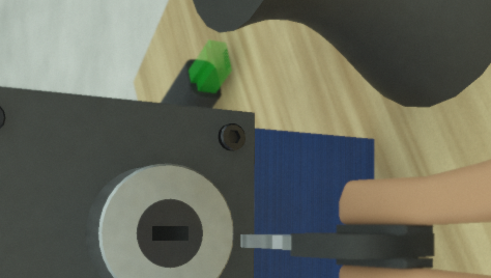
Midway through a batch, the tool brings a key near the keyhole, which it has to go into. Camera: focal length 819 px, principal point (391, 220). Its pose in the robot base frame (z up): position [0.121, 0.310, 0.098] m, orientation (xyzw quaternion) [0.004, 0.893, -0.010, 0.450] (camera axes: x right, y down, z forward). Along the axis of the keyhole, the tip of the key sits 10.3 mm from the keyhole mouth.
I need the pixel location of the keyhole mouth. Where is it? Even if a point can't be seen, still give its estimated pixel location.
(170, 233)

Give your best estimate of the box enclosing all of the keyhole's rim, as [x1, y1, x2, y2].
[152, 225, 188, 240]

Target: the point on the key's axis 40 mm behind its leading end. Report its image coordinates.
(394, 245)

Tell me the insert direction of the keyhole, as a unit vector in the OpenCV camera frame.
[-0.60, 0.02, 0.80]

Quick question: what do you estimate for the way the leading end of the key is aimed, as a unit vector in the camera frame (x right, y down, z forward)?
[-0.65, 0.00, 0.76]

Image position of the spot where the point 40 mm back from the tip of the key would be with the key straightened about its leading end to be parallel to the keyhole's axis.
(378, 241)

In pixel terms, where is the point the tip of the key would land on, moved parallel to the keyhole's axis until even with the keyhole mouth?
(220, 240)

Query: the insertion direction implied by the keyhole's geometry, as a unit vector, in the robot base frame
[1.00, 0.00, 0.00]

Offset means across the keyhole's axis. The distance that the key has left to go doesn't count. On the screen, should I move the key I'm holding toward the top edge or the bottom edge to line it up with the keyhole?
top

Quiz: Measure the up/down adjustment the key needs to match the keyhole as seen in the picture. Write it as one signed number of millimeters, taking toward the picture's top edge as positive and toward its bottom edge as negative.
+1 mm

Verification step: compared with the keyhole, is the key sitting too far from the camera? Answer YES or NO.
YES

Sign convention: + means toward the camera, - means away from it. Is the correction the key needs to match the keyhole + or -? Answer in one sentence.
The correction is +.

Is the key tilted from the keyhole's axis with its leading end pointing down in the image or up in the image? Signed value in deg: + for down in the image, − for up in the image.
-0.8

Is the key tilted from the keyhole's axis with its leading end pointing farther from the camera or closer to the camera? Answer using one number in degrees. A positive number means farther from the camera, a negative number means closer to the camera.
-4.0

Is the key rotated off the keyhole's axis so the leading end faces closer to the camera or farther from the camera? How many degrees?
closer, 4.0°

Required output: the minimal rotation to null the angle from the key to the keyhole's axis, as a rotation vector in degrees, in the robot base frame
[0, 4, 1]

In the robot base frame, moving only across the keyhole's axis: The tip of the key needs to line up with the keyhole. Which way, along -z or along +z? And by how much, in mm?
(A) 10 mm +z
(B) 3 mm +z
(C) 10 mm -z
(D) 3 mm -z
A
